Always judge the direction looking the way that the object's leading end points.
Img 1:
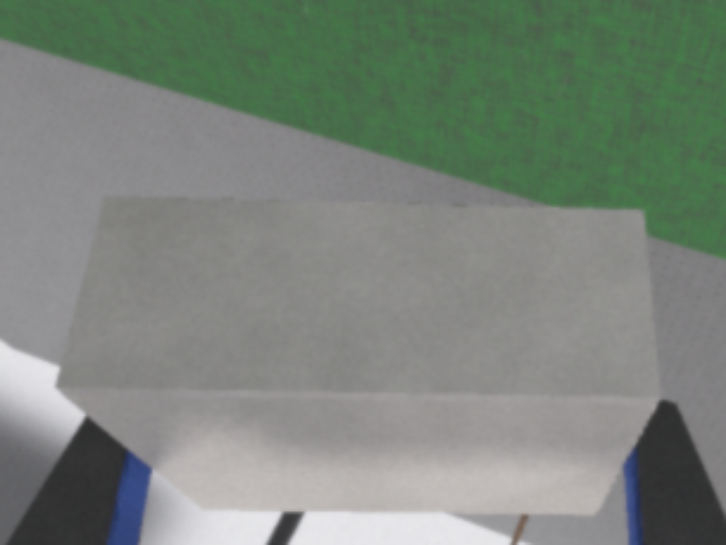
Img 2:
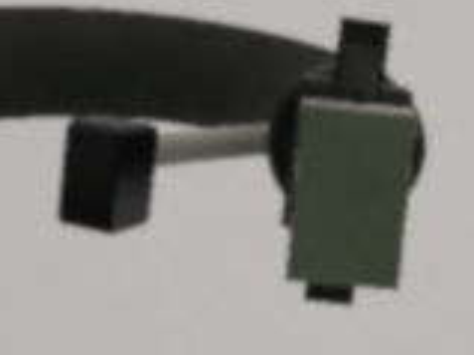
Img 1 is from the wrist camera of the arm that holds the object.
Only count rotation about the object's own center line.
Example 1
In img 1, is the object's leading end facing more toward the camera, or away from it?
away
